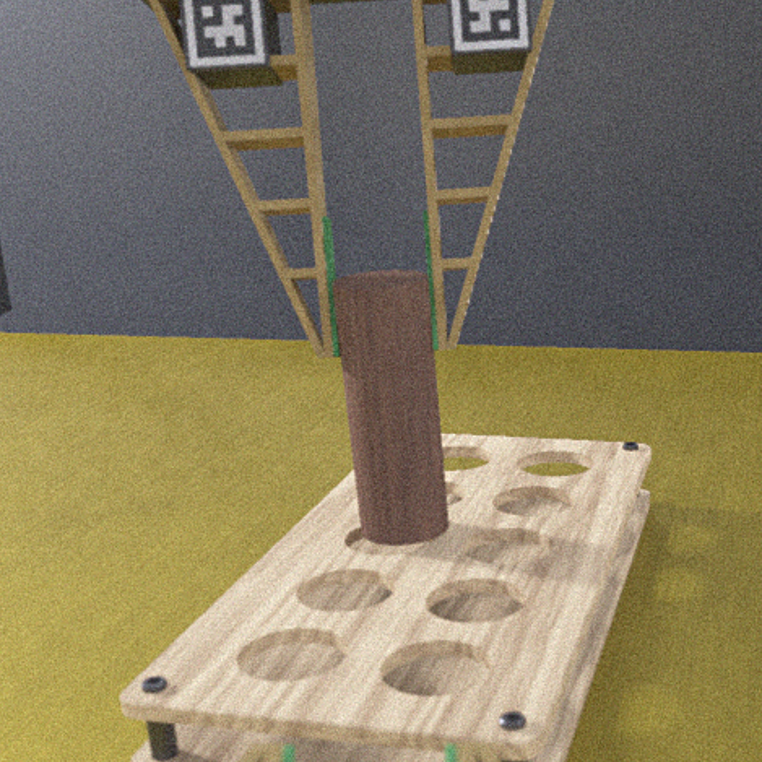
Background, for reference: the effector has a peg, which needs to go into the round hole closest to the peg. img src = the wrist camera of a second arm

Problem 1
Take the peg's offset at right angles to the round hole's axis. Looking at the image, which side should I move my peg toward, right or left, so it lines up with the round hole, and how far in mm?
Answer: Left, 3.8 mm

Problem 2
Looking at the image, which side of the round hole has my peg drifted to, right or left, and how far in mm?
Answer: Right, 3.8 mm

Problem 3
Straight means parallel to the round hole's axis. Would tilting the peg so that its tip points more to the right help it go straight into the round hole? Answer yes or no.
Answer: no

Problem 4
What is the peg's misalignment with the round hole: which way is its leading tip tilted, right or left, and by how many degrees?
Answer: Right, 1.9 degrees
